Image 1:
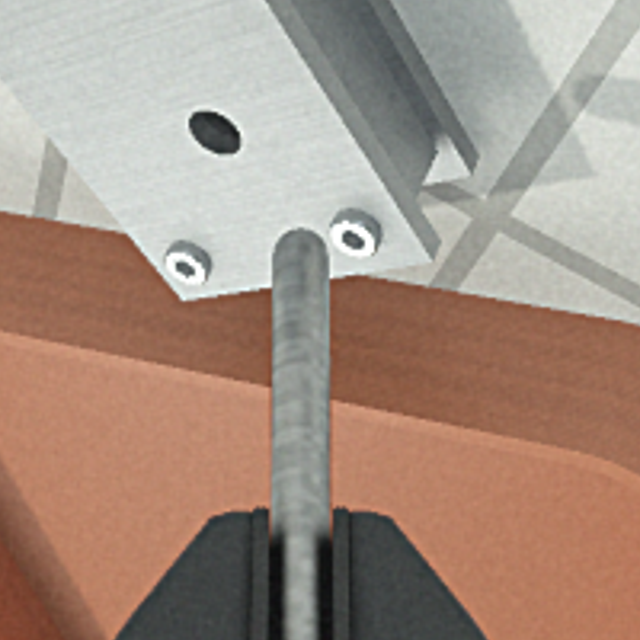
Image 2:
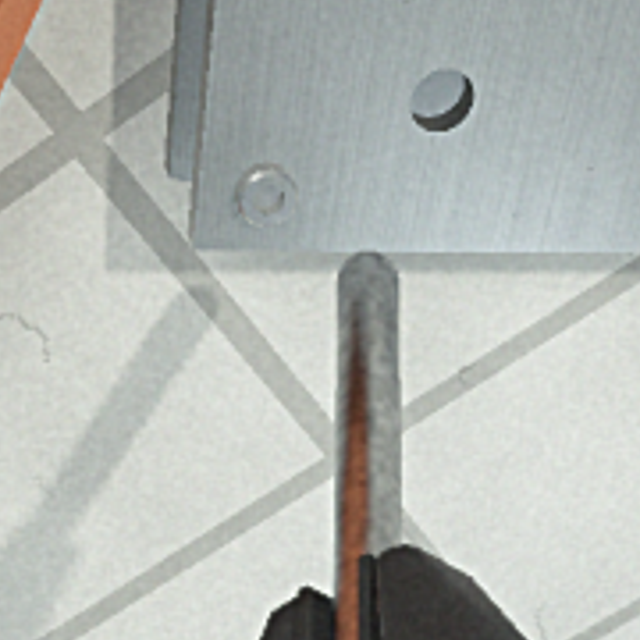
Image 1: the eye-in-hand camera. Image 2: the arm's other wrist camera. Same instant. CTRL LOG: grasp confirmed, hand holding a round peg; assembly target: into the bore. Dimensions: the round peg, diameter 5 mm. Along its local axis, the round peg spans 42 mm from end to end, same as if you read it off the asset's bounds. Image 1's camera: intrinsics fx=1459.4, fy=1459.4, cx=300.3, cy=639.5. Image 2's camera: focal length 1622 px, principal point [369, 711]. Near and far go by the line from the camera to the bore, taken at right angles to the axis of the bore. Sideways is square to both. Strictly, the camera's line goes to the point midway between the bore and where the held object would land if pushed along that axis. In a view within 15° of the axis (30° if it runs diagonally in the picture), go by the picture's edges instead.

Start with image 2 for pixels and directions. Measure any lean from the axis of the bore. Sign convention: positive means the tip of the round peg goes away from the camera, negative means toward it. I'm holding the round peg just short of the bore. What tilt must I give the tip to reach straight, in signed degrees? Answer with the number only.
9

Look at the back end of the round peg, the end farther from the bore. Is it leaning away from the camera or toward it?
Away

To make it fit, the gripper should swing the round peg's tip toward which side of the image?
Left

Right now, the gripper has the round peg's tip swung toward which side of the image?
Right

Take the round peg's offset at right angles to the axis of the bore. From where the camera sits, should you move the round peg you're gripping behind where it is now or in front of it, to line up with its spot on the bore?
In front

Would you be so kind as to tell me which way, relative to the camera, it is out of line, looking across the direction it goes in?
Away from the camera
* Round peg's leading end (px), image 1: [300, 235]
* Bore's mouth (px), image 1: [215, 133]
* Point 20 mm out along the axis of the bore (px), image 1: [125, 295]
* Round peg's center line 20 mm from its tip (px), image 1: [300, 423]
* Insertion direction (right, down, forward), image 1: [0.36, -0.84, 0.40]
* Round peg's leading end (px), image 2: [368, 259]
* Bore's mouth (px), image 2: [442, 100]
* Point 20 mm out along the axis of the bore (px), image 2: [519, 233]
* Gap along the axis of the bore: 8 mm
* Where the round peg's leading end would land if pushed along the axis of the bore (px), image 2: [344, 207]
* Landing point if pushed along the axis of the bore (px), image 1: [332, 171]
